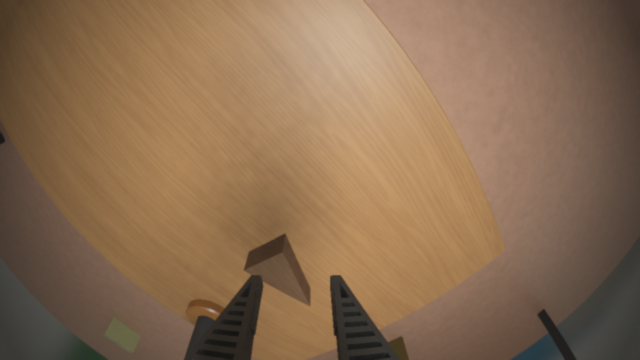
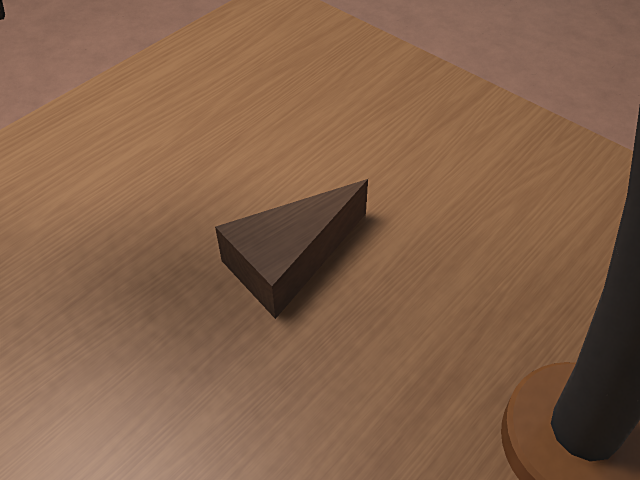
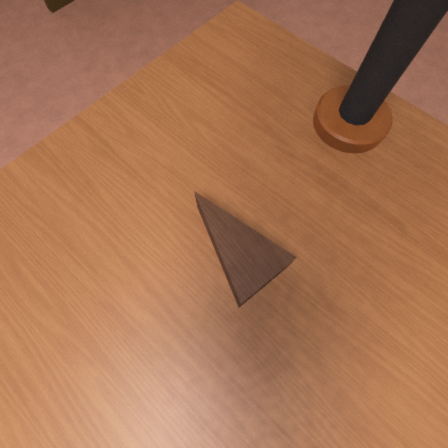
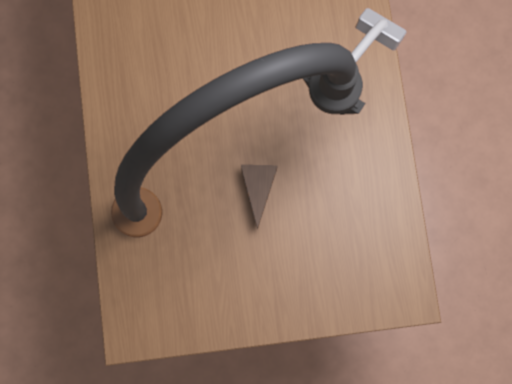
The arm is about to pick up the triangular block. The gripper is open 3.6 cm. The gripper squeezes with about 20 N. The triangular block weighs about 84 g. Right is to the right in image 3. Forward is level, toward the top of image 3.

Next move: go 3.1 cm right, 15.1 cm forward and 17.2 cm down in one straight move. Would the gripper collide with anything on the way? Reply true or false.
true
